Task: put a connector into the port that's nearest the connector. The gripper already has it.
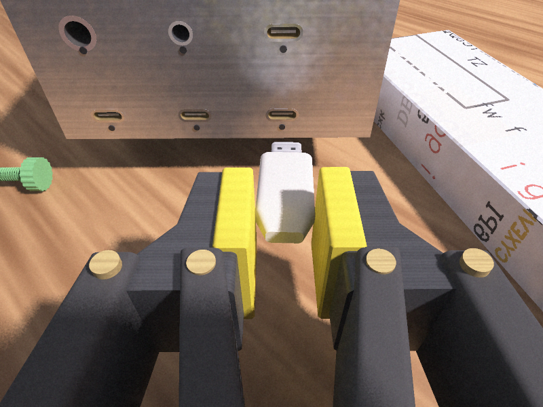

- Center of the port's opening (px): [282, 115]
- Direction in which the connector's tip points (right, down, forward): [0.04, -0.69, 0.72]
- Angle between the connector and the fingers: 3 degrees
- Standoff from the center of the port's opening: 17.6 mm
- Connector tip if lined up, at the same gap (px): [283, 149]
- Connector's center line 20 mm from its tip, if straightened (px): [288, 195]
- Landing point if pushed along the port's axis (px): [284, 110]
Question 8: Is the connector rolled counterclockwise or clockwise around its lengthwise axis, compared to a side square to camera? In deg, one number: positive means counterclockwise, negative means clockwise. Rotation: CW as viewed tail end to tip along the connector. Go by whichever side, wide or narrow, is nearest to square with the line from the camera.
0
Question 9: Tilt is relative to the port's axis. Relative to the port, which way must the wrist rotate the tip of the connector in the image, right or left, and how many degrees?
Left, 2 degrees
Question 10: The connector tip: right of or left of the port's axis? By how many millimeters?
0.9 mm right
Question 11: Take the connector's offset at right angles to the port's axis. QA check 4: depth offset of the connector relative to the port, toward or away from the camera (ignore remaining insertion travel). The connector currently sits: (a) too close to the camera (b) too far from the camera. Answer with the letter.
a
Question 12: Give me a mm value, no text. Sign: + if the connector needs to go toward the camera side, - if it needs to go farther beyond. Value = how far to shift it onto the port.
-1.5
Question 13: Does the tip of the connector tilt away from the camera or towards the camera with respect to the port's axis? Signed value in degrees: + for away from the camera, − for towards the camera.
+2
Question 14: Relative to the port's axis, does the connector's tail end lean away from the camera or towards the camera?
Towards
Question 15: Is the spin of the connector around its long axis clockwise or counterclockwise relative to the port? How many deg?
0 degrees
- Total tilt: 3 degrees
